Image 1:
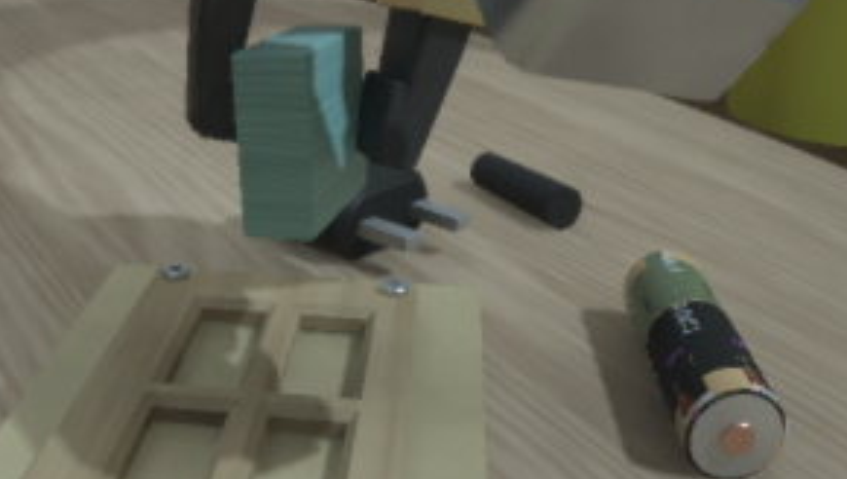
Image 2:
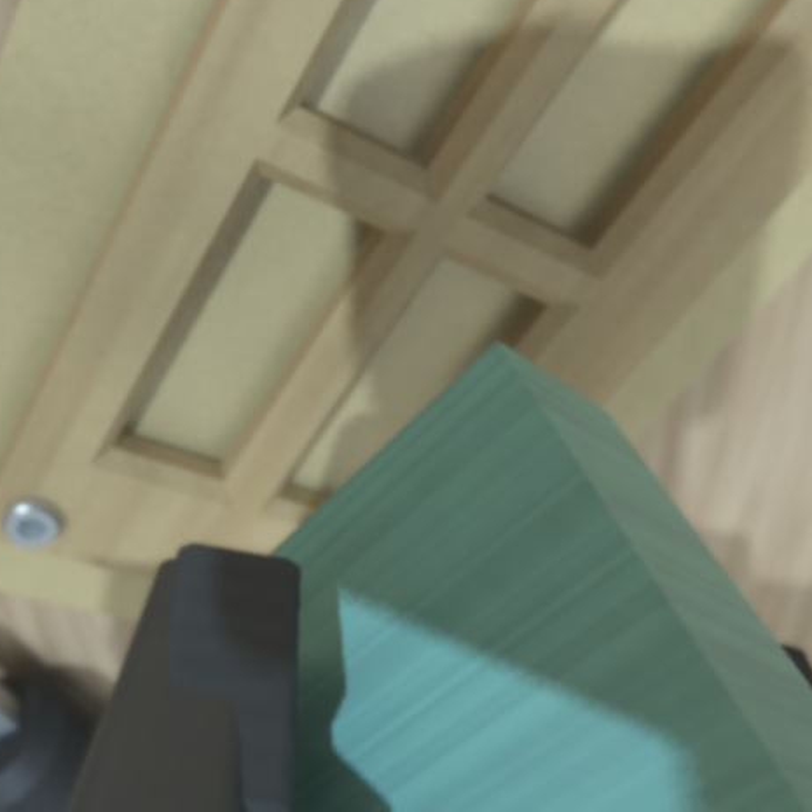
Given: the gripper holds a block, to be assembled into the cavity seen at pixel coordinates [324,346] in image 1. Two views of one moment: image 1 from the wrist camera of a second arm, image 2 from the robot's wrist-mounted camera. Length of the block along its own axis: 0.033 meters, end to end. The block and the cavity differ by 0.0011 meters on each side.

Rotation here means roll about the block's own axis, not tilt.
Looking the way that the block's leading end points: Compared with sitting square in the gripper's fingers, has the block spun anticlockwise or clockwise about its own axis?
Clockwise
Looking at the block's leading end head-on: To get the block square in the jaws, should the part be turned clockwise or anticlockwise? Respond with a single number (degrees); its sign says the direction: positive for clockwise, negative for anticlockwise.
28.6
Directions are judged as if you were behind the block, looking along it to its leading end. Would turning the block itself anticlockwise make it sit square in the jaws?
Yes
